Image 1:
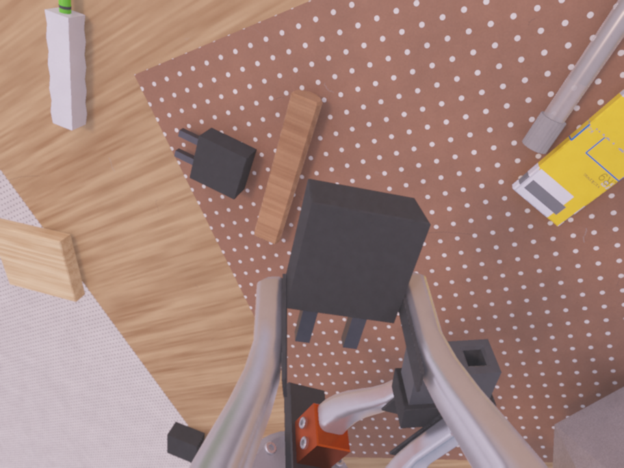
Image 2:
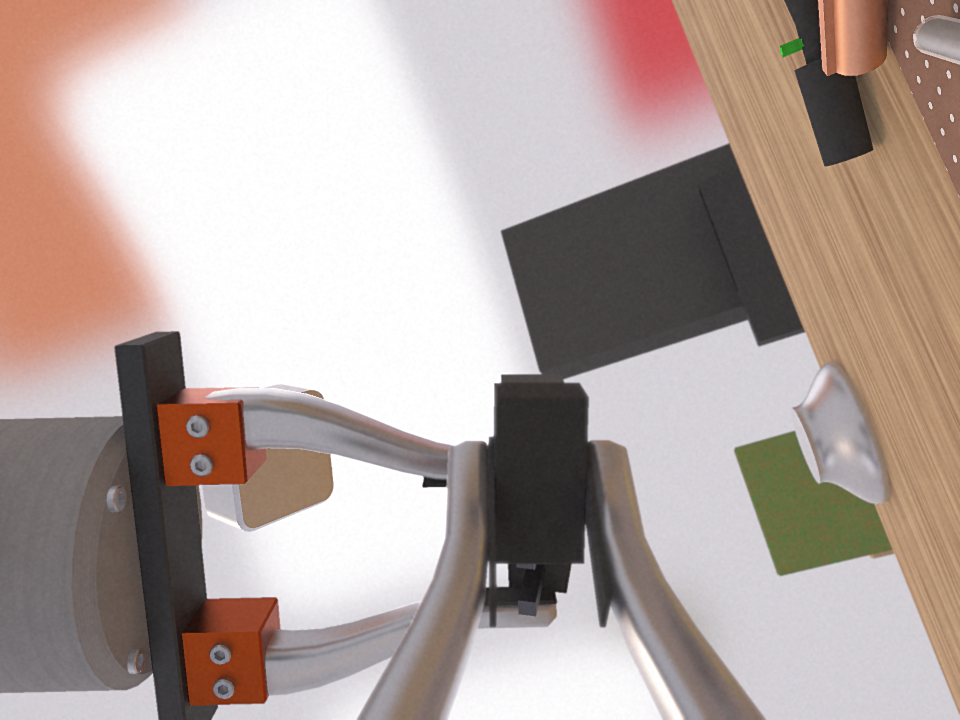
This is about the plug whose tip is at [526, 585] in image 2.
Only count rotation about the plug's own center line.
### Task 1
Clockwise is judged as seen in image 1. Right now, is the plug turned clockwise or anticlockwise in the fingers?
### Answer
Anticlockwise
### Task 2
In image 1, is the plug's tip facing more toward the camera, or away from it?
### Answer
Away
